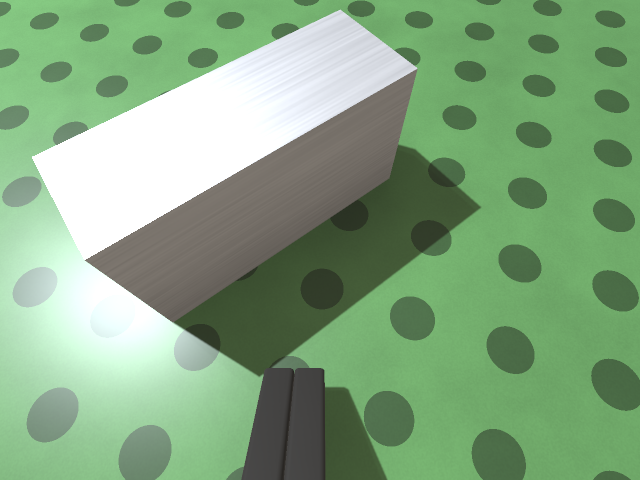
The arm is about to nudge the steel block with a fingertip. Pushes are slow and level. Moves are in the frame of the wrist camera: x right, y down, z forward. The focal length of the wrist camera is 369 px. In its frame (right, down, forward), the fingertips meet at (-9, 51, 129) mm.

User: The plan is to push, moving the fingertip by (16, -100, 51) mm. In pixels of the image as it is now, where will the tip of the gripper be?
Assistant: (335, 139)

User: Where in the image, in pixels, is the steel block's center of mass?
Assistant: (254, 170)

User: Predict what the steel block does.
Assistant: It slides, and turns counterclockwise by about 30° (seen from above).

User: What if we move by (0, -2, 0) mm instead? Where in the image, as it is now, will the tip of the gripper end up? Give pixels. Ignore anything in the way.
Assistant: (295, 380)

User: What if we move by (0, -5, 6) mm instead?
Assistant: (296, 365)
